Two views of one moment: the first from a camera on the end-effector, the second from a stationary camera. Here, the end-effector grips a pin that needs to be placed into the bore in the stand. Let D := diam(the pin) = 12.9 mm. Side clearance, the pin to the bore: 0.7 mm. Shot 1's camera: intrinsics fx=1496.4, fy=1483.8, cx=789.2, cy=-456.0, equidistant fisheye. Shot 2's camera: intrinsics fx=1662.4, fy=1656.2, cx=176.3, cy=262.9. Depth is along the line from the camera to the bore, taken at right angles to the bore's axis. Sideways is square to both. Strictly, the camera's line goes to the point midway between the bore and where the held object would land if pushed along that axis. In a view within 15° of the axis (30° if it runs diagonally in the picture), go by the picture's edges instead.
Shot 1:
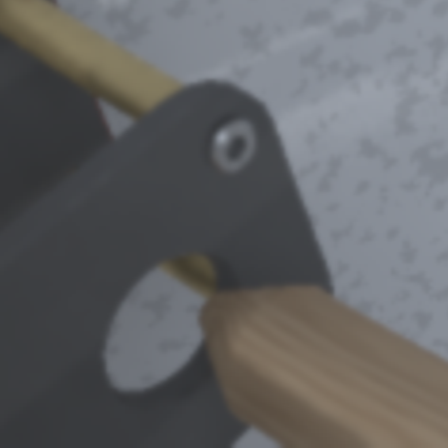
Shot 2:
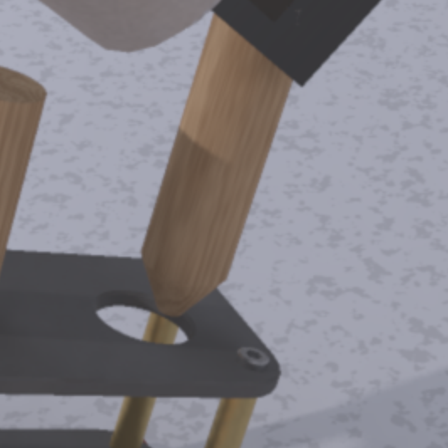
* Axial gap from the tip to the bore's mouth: 0.1 cm
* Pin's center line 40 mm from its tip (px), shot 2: (251, 54)

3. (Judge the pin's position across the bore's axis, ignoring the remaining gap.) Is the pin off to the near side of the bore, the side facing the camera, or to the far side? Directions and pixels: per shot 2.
far
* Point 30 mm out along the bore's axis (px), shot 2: (203, 126)
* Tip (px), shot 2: (169, 309)
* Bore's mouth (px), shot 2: (145, 316)
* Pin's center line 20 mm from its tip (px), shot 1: (400, 426)
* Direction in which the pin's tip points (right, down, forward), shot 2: [-0.28, 0.87, 0.40]
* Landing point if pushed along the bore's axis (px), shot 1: (204, 305)

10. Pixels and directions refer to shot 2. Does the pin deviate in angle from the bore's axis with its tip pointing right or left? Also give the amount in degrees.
0 deg

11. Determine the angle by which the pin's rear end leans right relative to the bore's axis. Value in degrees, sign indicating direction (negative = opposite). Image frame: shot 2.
0
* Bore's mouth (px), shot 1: (175, 332)
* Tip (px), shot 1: (214, 311)

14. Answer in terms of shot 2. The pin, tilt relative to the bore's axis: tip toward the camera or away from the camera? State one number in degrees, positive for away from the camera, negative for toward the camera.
0
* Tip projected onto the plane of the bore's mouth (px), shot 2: (167, 317)
